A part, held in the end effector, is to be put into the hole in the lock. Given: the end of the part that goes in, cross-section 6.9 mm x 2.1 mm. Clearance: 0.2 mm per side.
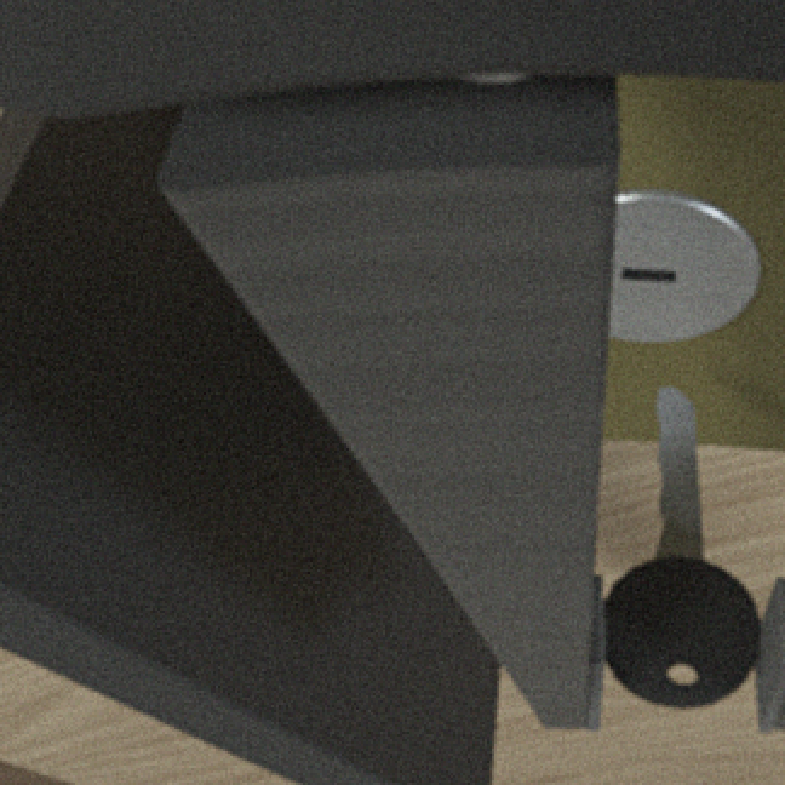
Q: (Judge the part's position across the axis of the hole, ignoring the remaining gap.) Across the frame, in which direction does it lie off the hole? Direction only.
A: right
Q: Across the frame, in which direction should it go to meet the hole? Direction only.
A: left
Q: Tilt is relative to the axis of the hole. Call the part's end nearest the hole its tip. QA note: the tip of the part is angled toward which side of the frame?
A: Left
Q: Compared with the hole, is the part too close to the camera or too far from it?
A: Too far
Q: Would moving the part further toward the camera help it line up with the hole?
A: Yes
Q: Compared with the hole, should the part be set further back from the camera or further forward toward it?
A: Further forward
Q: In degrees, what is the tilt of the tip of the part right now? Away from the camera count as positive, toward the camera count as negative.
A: +3.0°
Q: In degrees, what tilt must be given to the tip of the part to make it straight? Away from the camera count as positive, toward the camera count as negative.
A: -3.0°
